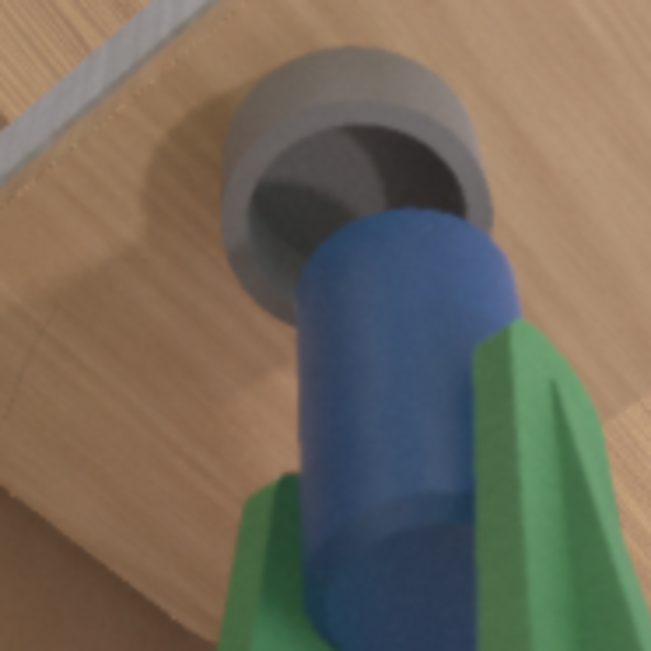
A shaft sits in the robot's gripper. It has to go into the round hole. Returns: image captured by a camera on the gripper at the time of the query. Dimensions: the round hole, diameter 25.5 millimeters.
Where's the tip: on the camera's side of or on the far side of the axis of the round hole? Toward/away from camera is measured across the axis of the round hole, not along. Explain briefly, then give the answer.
Tip at x=405, y=292, round hole at x=357, y=225
Gap along the axis ≈ 5.5 mm
Pushed straight in, it lands at x=401, y=268
Its miss has a component of 47.5 px away from the camera
Scale that way ≈ 7.53 px/mm
Offset = 47.5 / 7.53 = 6.3 mm
Answer: far side

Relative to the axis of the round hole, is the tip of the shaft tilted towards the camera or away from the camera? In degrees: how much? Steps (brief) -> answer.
If it were straight, the shaft would be seen about 32° from end-on
It's seen about 36° from end-on
Its tail end leans 36 - 32 = 4° away from the camera, so its tip points towards the camera
Answer: 4° towards

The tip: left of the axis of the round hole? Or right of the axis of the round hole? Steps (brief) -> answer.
Tip at x=405, y=292, round hole at x=357, y=225
Gap along the axis ≈ 5.5 mm
Pushed straight in, it lands at x=401, y=268
Its miss has a component of 37.4 px right
Scale that way ≈ 8.62 px/mm
Offset = 37.4 / 8.62 = 4.3 mm
Answer: right
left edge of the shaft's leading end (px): x=313, y=303
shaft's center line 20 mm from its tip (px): x=417, y=404
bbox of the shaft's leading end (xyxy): [312, 214, 497, 365]
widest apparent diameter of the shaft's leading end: 185 px
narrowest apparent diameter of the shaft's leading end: 149 px
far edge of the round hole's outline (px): x=371, y=318
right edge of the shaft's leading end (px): x=496, y=281
